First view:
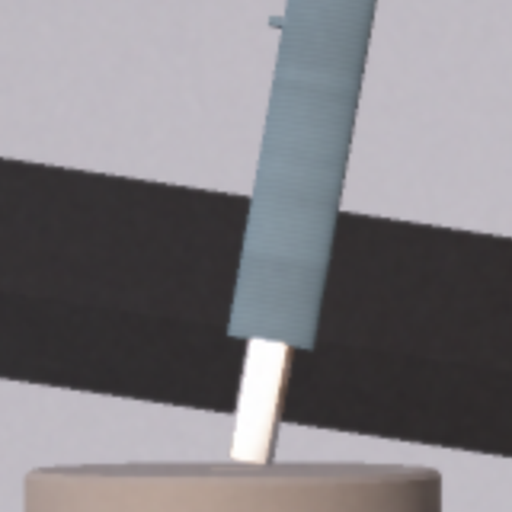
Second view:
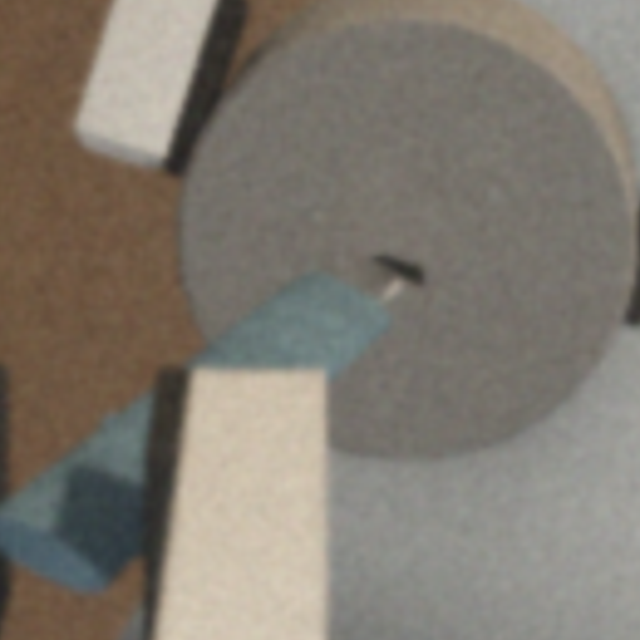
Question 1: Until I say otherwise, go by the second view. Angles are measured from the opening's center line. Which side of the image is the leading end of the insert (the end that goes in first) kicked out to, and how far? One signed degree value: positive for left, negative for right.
-10°
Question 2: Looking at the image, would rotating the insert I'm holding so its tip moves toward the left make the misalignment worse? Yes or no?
No
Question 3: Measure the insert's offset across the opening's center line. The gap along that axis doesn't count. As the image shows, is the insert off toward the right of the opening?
No
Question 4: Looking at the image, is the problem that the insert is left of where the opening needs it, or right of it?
It's left of it.
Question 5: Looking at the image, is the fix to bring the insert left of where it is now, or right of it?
The fix is to bring it right.
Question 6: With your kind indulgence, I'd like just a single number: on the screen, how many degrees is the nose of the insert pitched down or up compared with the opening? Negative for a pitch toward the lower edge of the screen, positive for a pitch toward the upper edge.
-2°
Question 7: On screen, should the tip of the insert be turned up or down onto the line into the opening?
up
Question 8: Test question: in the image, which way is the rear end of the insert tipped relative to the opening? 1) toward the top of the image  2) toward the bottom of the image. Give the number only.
1
